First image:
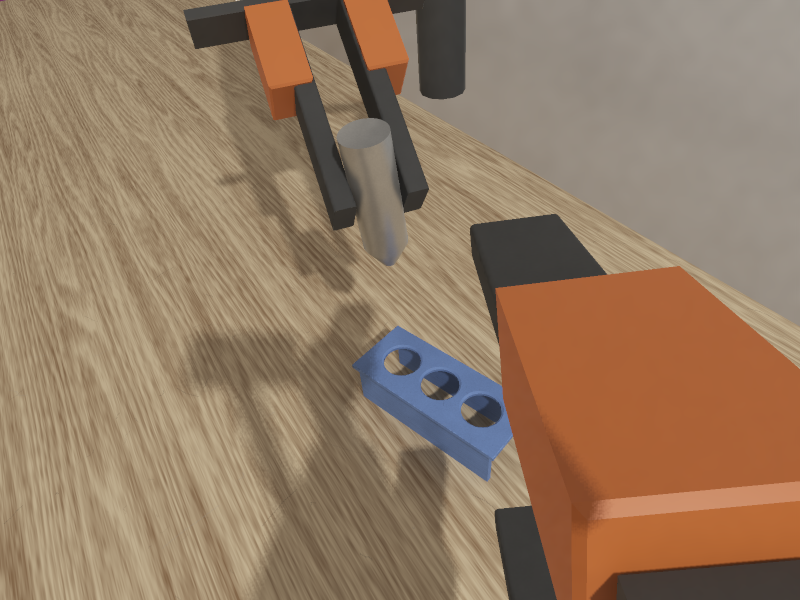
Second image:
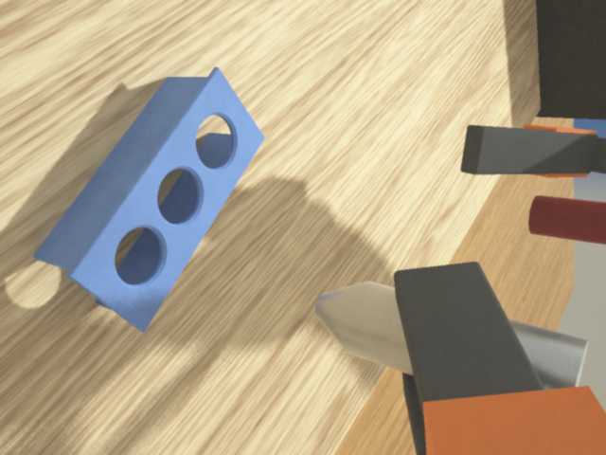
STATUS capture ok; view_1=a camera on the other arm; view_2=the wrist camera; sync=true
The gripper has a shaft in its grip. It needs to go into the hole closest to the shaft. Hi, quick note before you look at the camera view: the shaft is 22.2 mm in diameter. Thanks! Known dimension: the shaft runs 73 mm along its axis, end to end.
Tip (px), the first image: [389, 260]
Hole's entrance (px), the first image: [402, 359]
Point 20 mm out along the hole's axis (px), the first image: [400, 337]
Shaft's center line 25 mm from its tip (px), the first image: [381, 223]
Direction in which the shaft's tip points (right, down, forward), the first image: [0.13, 0.66, 0.74]
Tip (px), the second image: [321, 305]
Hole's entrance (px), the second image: [141, 256]
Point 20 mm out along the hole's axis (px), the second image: [177, 266]
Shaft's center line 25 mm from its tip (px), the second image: [396, 328]
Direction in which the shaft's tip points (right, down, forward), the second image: [-0.86, -0.21, 0.48]
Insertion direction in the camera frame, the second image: [-0.81, -0.15, 0.57]
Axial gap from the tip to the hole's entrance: 80.2 mm
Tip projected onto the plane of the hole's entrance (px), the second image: [149, 259]
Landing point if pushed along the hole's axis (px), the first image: [399, 364]
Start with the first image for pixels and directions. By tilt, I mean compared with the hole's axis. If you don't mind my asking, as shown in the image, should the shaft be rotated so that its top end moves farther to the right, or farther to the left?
Its top end should move 4° farther to the right.
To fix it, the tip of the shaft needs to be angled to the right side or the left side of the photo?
It needs to be angled to the left side.
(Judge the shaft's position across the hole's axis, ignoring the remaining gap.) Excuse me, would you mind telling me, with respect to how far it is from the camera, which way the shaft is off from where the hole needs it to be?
Too near the camera
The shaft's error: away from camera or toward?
Toward the camera.
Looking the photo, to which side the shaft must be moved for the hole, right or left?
Right
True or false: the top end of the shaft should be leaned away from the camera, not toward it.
True
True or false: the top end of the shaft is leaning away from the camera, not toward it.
False
